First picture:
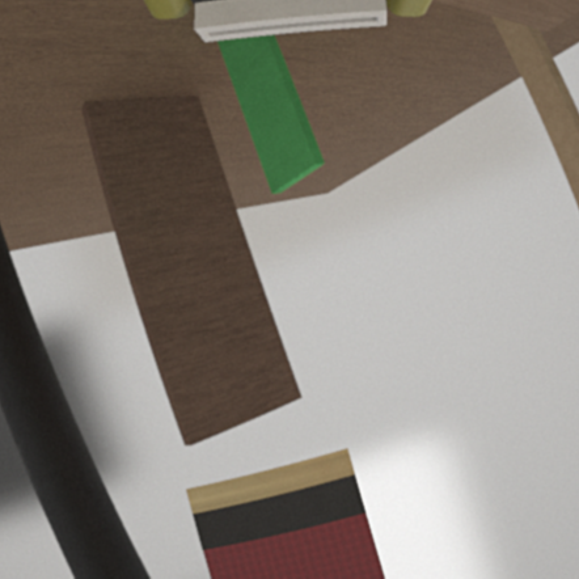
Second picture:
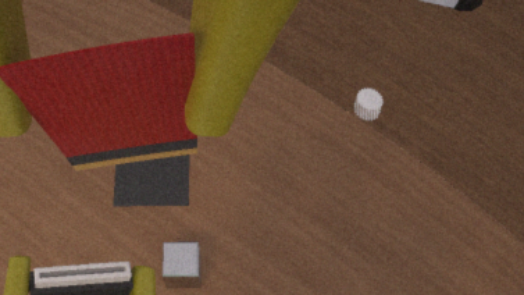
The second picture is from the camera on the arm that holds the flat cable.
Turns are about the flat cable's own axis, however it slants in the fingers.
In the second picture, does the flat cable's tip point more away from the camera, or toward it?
Away

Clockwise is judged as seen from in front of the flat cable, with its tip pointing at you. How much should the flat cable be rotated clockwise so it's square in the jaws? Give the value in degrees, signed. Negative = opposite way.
-7
